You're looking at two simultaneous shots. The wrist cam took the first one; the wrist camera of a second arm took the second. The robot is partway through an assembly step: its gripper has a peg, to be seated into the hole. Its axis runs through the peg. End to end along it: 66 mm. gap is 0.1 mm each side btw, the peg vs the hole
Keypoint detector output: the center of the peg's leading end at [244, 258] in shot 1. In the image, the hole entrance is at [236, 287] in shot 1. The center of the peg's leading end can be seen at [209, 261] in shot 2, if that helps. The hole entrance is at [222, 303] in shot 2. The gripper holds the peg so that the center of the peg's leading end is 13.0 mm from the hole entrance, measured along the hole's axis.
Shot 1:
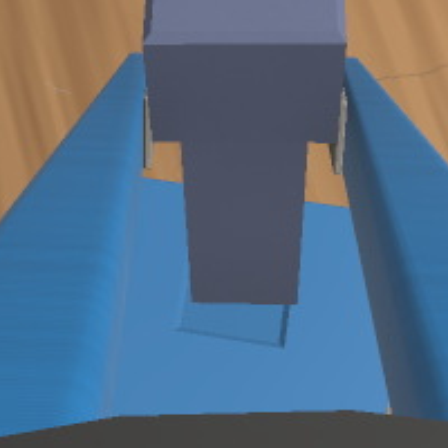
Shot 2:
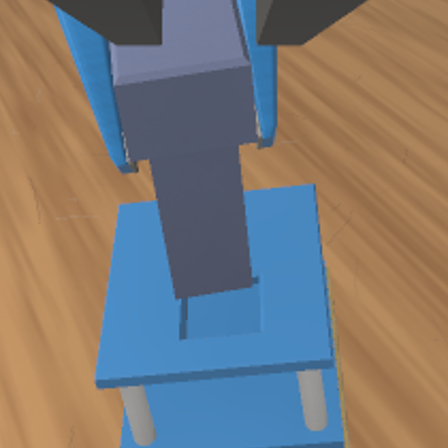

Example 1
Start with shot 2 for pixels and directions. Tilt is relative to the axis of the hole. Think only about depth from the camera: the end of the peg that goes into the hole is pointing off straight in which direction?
Away from the camera
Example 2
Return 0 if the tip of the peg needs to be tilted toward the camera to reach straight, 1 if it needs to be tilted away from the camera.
0
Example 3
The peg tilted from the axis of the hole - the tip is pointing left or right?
Left
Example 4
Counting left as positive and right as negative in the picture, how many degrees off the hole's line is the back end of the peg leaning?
-2°
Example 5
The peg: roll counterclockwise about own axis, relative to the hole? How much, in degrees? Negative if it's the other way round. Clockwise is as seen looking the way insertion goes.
7
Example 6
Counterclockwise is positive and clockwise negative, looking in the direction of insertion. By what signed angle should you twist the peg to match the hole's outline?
-7°
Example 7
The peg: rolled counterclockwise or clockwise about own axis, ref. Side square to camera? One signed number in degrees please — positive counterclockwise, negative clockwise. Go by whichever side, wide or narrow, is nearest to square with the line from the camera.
1
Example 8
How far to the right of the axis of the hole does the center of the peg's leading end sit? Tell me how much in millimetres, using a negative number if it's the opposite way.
-0.8
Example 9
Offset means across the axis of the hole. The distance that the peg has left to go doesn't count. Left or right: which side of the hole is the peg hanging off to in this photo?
left
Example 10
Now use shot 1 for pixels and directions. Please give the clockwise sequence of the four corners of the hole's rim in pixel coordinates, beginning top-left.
[195, 234], [291, 249], [279, 341], [180, 325]
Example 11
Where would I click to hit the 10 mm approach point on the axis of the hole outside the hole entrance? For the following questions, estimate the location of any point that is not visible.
[238, 266]
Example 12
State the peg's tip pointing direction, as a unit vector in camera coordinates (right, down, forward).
[0.10, 0.59, 0.80]
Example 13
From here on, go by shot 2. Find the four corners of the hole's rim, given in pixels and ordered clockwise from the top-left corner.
[186, 280], [258, 273], [260, 329], [183, 336]
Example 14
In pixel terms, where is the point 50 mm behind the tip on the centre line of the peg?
[184, 92]
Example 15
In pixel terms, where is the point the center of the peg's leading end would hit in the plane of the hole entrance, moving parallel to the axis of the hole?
[218, 305]
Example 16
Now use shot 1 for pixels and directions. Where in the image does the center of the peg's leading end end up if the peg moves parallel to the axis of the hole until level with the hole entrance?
[241, 285]
